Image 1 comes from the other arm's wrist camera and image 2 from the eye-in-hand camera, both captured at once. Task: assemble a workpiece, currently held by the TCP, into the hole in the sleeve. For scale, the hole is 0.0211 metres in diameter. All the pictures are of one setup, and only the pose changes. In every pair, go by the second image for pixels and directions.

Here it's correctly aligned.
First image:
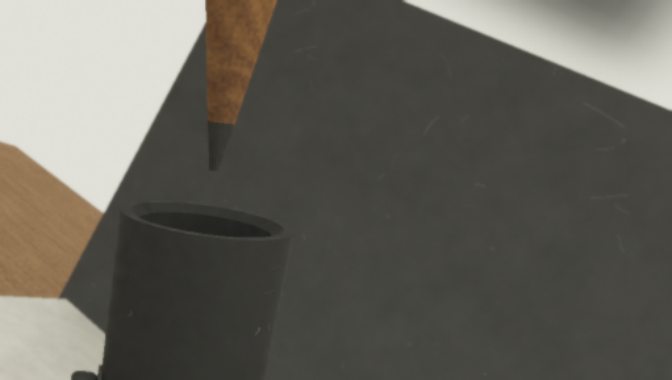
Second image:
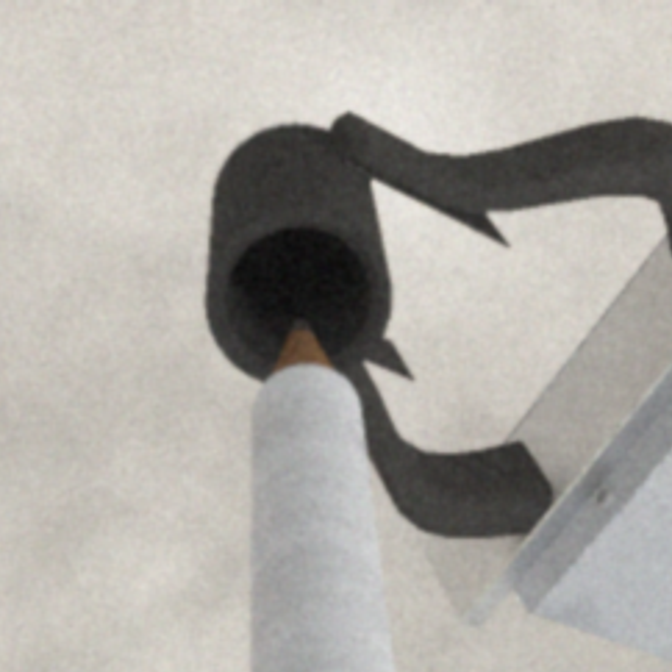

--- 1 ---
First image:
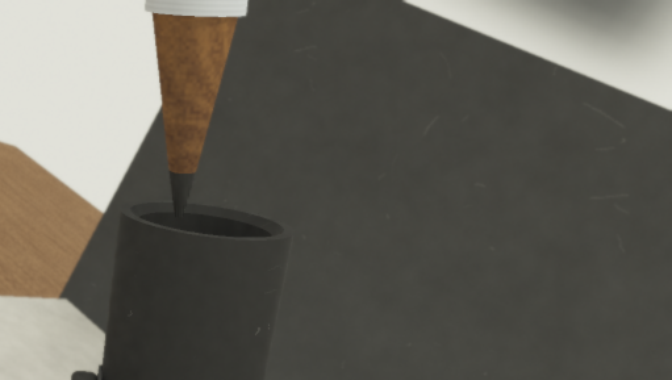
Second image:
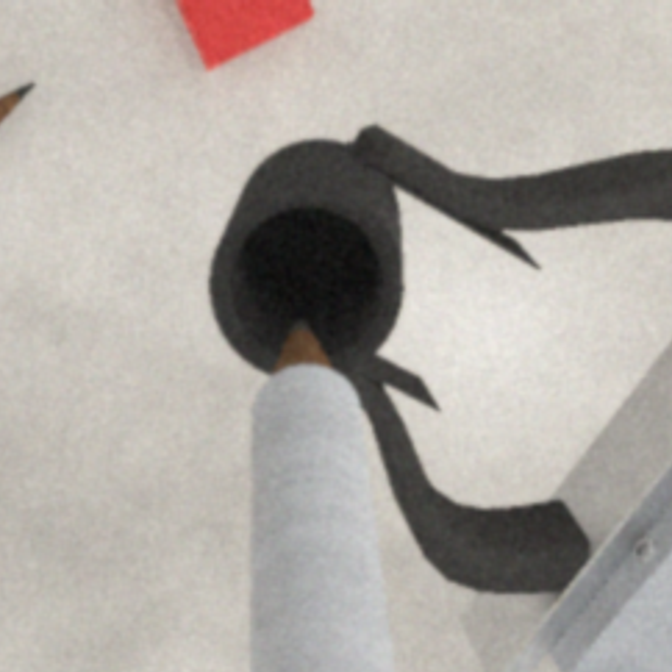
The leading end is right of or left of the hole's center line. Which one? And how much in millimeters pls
1 mm left

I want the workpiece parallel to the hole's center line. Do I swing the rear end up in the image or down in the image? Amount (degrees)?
8° up

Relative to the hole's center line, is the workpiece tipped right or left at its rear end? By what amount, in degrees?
4° right

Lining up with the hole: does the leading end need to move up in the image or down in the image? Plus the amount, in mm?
5 mm up

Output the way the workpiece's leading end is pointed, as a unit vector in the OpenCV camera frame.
[0.02, -0.59, 0.81]

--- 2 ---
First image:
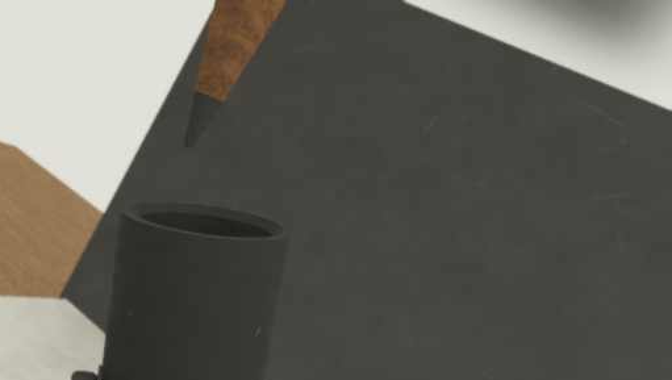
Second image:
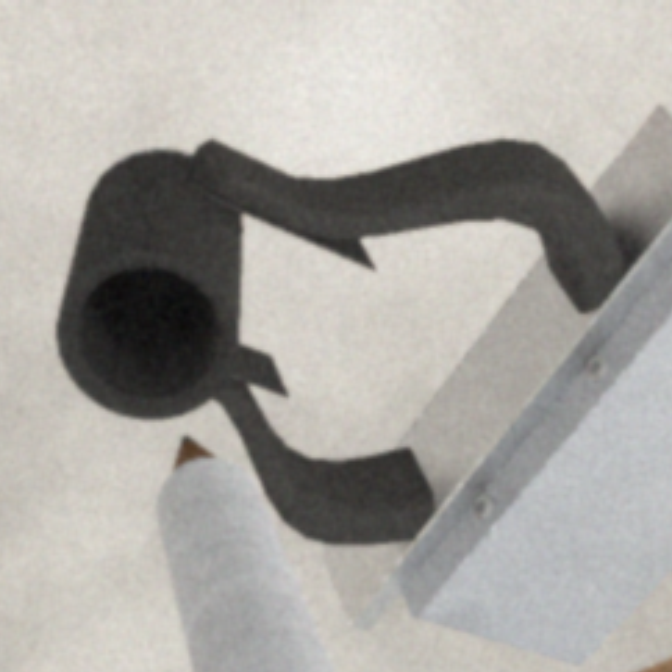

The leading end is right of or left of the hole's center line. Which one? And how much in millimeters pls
7 mm right

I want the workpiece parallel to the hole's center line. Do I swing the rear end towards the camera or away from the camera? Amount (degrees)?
13° away

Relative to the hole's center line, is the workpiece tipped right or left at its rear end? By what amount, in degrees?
7° right

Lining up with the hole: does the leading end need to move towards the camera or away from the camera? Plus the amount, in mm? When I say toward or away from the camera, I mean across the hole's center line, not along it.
9 mm towards

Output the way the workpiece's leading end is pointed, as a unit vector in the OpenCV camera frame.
[-0.12, -0.44, 0.89]

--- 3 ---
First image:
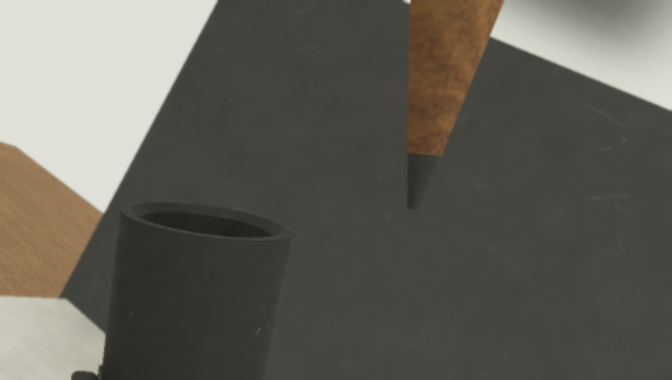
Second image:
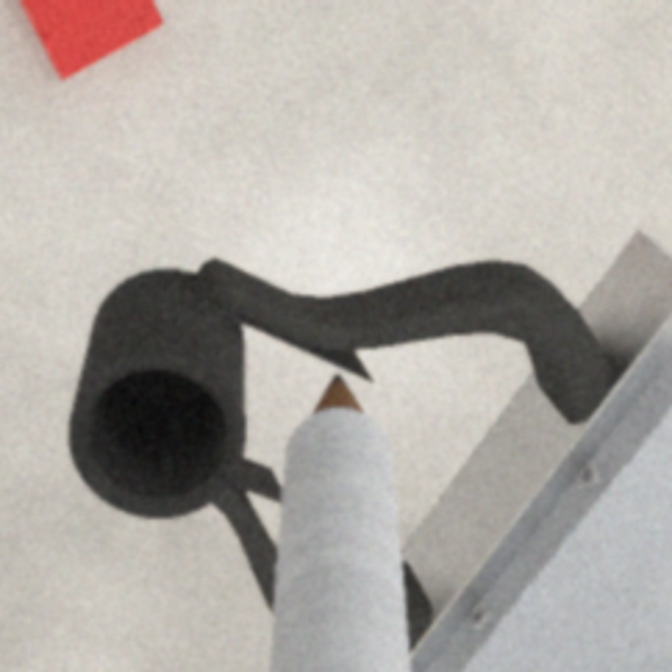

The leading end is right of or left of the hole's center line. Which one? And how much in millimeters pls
27 mm right

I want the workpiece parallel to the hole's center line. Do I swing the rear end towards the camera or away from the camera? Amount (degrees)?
1° away

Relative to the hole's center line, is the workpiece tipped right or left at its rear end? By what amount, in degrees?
3° left

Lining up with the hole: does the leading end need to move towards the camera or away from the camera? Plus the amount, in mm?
12 mm away

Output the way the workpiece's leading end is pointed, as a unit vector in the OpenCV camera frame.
[0.07, -0.52, 0.85]

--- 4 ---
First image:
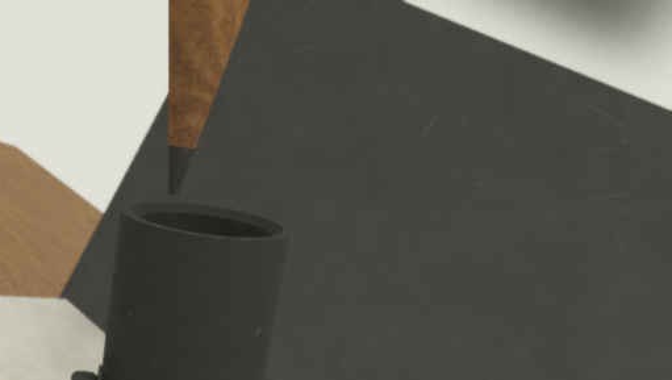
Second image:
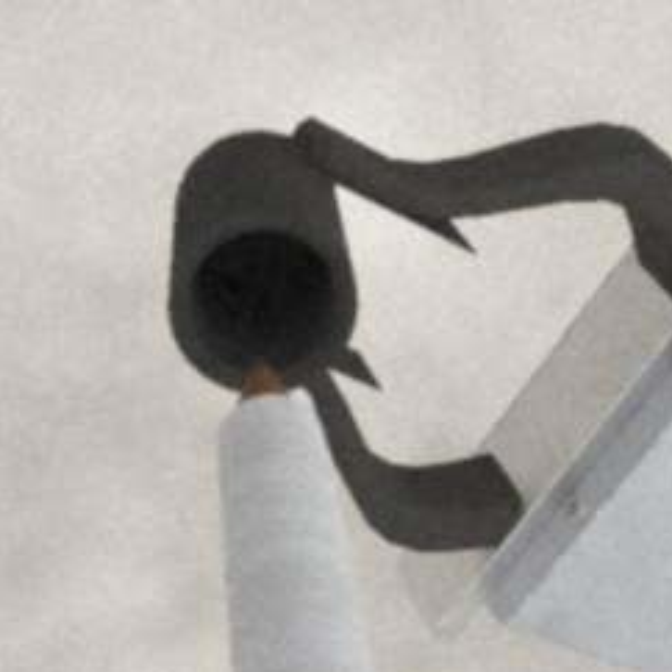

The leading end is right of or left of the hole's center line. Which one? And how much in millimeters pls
1 mm left

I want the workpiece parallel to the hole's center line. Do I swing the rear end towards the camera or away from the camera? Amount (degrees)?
2° away

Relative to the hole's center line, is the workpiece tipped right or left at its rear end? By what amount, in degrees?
2° right

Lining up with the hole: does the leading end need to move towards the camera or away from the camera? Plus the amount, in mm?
6 mm towards

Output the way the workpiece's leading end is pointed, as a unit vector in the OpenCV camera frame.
[-0.03, -0.54, 0.84]

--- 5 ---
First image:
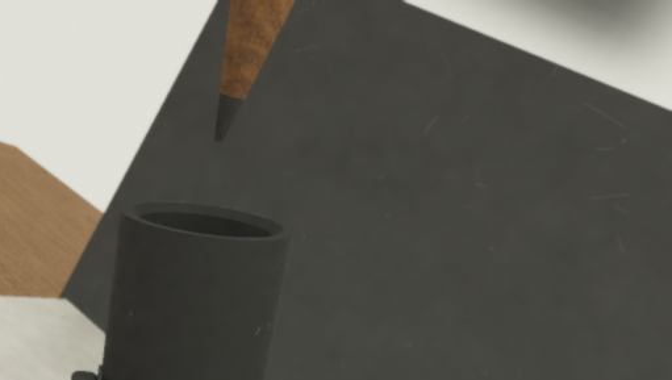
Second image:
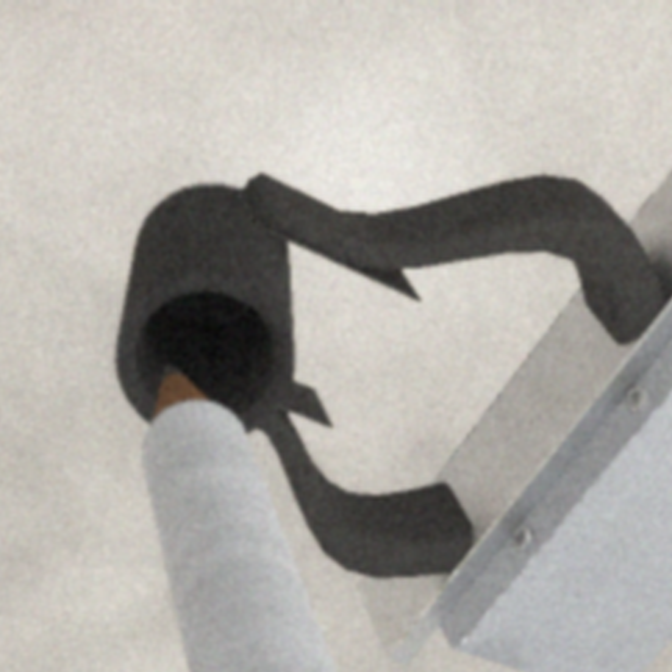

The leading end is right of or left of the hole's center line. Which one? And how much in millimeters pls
5 mm left

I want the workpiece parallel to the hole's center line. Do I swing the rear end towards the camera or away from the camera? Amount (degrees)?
4° away

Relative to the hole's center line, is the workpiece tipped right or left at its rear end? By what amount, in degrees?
9° right

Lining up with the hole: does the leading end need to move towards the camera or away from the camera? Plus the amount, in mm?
4 mm away

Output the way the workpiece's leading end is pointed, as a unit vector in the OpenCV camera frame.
[-0.14, -0.53, 0.84]
